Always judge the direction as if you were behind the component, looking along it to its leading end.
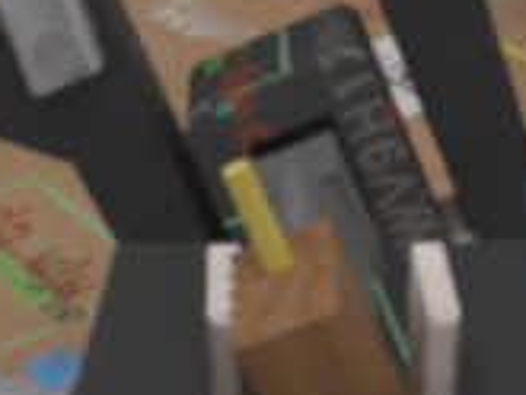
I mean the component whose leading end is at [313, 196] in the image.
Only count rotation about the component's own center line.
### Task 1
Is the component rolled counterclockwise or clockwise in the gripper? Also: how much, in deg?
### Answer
counterclockwise, 23 degrees

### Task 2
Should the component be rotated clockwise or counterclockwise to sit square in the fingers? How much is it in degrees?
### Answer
clockwise, 23 degrees
